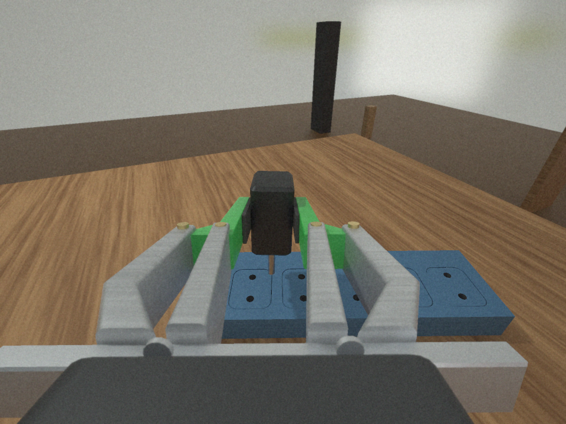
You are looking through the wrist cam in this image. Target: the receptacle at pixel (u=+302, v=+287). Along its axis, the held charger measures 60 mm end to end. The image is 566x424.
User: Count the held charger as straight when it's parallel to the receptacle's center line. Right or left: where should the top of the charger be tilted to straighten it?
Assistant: left

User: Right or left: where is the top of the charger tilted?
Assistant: right

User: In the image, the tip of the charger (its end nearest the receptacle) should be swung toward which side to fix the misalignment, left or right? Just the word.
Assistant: right

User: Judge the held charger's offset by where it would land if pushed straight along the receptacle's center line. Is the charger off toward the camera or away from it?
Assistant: away

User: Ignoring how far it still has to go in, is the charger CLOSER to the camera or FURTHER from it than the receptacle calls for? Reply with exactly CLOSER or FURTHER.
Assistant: FURTHER

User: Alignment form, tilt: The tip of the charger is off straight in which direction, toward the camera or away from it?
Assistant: The tip is off straight by 7° toward the camera.

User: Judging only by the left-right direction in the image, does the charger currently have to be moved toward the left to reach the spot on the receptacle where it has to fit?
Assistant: No

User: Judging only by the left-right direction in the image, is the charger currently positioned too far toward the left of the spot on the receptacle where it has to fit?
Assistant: Yes
